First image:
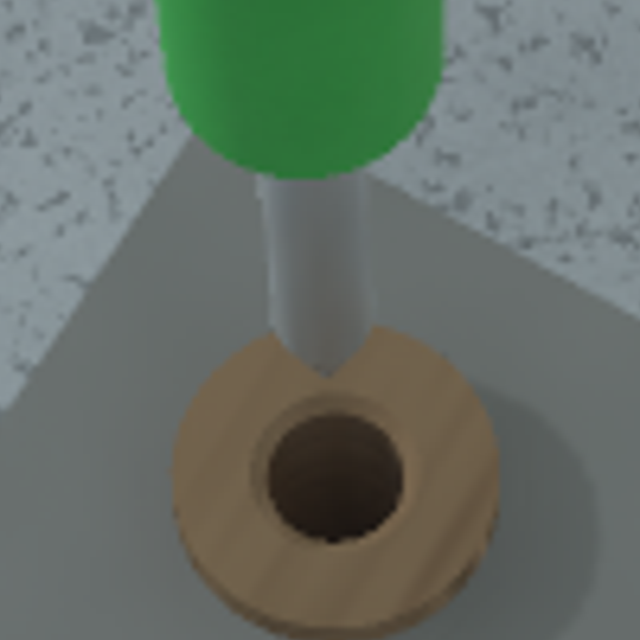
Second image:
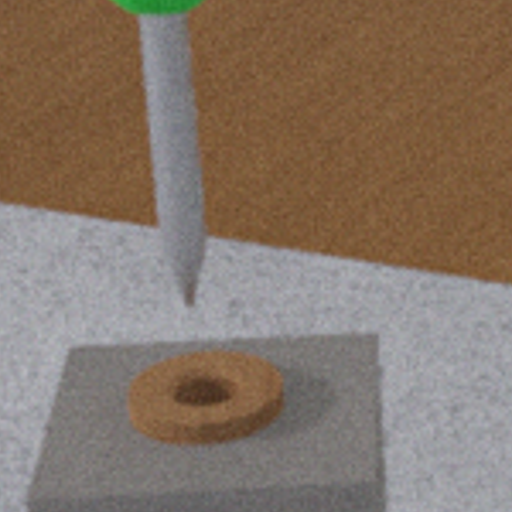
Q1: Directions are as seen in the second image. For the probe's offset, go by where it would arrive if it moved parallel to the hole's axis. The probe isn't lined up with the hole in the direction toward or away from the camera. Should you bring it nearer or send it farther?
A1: Nearer
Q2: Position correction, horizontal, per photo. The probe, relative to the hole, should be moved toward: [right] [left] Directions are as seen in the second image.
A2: Right
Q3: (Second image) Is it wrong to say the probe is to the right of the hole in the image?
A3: Yes
